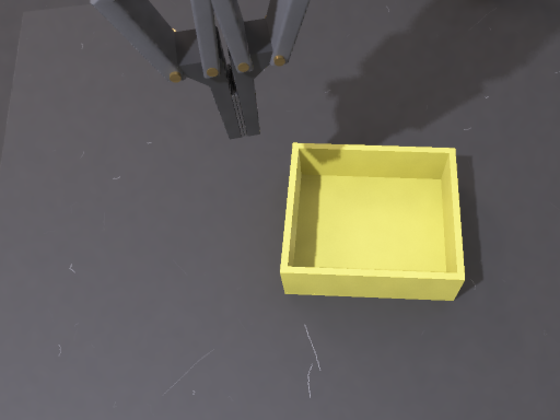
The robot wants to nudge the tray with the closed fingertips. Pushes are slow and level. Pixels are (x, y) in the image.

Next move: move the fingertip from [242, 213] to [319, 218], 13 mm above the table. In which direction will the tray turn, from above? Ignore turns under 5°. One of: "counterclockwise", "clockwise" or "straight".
straight
